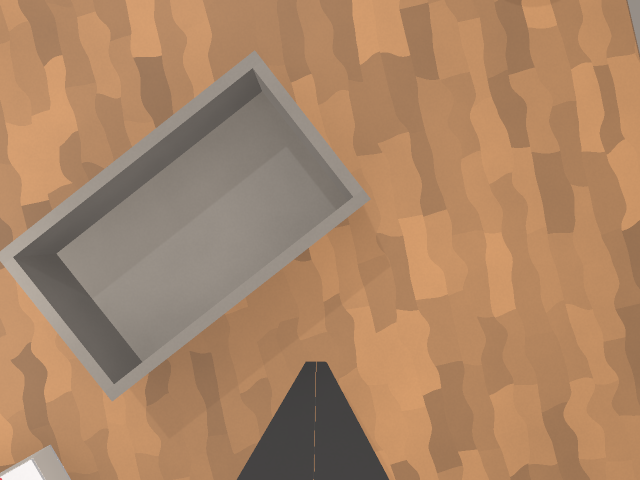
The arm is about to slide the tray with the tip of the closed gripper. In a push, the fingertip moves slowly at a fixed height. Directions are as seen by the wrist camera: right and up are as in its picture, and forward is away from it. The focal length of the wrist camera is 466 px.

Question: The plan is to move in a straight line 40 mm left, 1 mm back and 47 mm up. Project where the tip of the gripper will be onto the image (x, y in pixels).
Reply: (201, 243)

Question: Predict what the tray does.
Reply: It slides along with almost no turn.

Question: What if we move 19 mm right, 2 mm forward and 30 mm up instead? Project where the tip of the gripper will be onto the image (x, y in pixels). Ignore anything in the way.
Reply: (370, 293)
